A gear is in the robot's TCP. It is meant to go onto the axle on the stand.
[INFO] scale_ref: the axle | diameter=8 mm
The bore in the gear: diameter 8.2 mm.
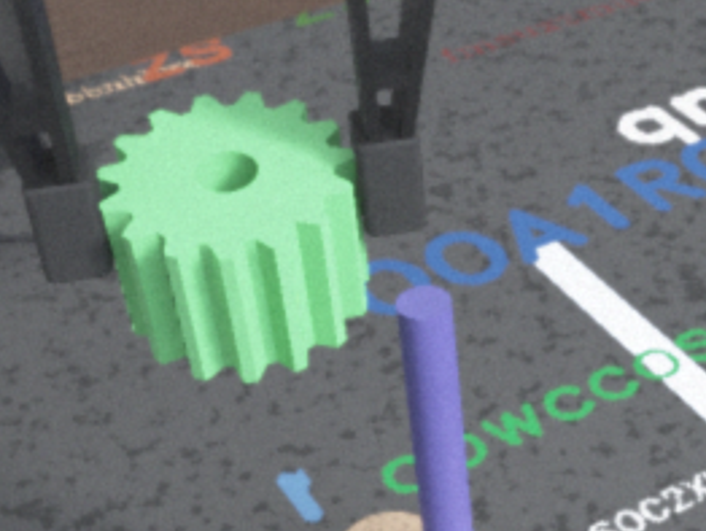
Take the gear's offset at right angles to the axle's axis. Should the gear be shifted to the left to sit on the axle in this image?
No

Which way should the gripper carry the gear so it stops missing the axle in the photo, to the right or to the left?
It should carry it to the right.

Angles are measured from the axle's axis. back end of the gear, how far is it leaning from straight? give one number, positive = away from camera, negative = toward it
-9°

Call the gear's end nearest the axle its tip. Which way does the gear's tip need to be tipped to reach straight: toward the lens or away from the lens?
Toward the lens, by 9°.

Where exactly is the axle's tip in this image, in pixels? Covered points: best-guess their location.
[423, 302]

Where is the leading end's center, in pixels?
[250, 294]

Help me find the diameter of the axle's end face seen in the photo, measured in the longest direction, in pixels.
56 px

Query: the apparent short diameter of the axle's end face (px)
33 px

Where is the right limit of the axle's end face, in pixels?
[450, 298]

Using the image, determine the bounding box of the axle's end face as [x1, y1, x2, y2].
[395, 285, 451, 319]

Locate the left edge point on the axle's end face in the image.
[395, 306]

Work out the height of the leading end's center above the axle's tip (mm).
3 mm

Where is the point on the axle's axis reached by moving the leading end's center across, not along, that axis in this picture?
[421, 286]

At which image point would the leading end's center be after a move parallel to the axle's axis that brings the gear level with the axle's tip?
[253, 310]
